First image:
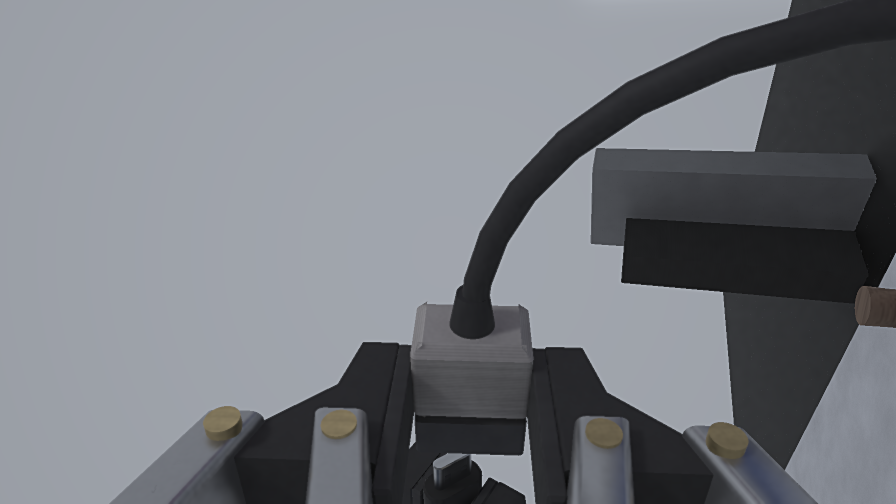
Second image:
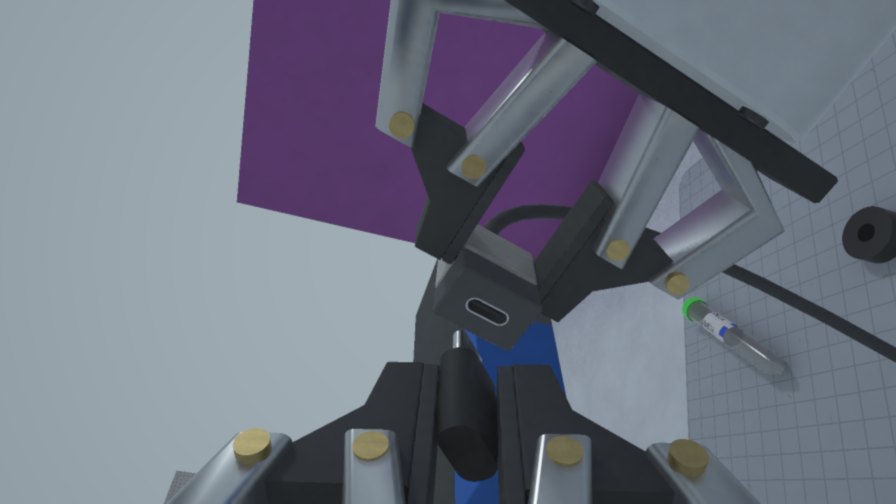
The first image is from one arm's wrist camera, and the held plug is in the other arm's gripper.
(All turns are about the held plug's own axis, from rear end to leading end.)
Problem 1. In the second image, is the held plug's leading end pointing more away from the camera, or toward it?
Away
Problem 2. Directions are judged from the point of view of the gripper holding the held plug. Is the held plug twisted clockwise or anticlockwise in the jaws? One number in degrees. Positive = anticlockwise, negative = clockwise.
26
